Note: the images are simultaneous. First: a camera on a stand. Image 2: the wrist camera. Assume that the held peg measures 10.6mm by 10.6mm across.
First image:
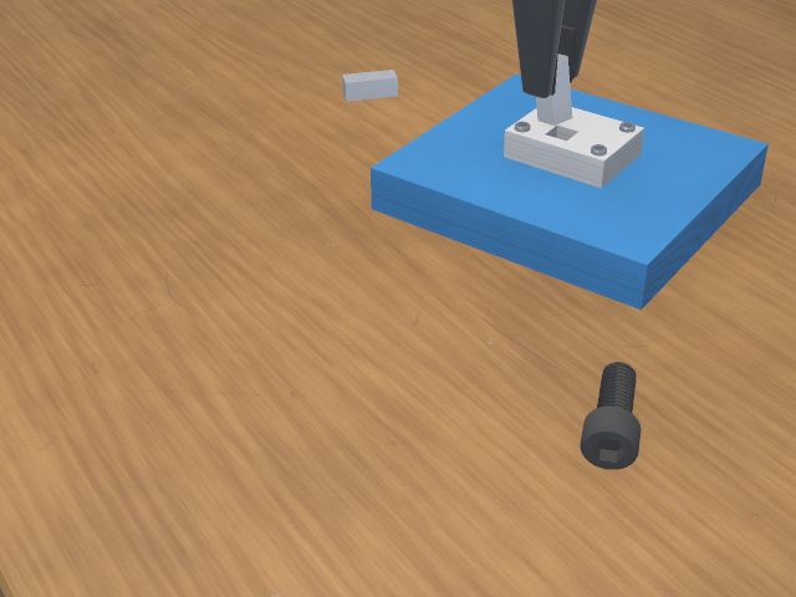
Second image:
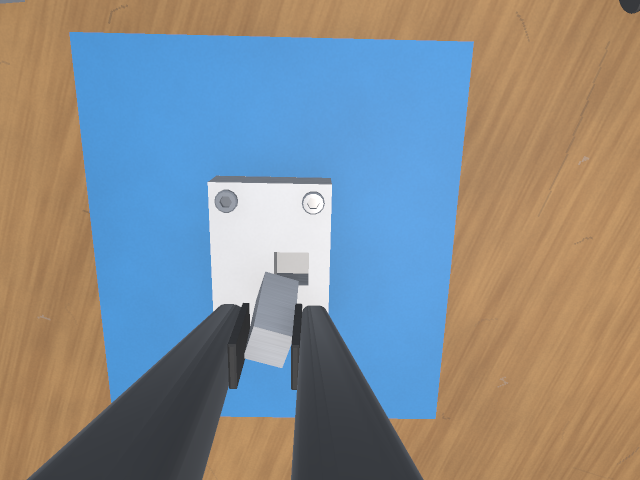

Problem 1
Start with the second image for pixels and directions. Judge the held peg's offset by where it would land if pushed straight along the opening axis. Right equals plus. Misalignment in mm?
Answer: -3 mm
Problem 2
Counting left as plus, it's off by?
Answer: 3 mm
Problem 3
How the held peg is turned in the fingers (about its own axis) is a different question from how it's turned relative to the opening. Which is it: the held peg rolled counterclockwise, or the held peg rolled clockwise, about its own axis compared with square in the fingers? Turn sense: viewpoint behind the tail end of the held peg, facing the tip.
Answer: clockwise
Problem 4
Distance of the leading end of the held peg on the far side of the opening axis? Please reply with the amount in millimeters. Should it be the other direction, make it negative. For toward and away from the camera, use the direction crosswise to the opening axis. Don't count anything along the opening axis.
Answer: 7
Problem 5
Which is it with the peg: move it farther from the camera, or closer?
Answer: Move it closer to the camera, 7 mm.
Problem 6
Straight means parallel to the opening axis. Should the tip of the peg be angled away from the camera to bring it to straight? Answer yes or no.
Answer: yes
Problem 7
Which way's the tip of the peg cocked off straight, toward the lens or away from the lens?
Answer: Toward
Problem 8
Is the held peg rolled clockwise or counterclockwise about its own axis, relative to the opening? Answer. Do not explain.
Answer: clockwise
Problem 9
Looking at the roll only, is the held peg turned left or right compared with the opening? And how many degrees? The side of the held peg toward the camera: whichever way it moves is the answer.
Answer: 17° right
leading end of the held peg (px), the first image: (555, 119)
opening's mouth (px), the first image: (561, 133)
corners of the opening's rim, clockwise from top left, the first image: (544, 134), (557, 125), (579, 131), (566, 141)
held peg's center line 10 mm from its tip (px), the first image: (553, 97)
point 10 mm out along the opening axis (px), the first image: (563, 111)
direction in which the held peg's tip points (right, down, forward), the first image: [0.14, 0.87, 0.48]
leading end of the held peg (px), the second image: (277, 290)
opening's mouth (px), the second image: (291, 268)
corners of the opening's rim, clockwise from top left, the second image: (273, 252), (308, 252), (308, 285), (274, 284)
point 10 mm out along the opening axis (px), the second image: (289, 280)
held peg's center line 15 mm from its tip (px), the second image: (272, 318)
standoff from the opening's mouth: 3 mm
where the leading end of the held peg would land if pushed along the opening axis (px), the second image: (278, 286)
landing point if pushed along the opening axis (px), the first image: (554, 125)
